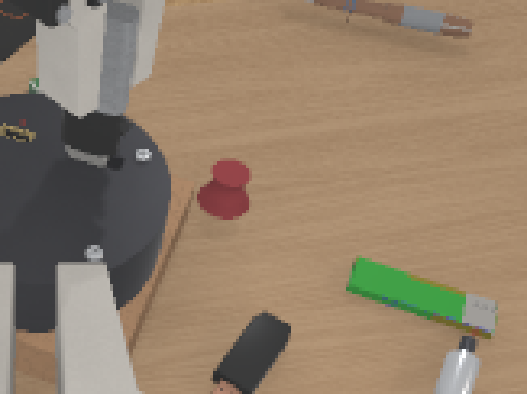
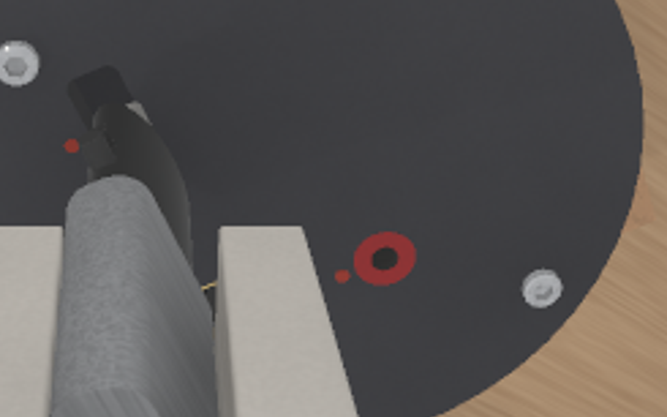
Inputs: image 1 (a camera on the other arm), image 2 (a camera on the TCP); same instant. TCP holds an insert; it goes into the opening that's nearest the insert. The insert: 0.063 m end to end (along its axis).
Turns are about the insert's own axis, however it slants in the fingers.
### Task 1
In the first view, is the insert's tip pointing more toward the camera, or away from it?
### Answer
away

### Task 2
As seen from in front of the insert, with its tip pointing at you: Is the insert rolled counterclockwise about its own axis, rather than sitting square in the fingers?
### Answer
no
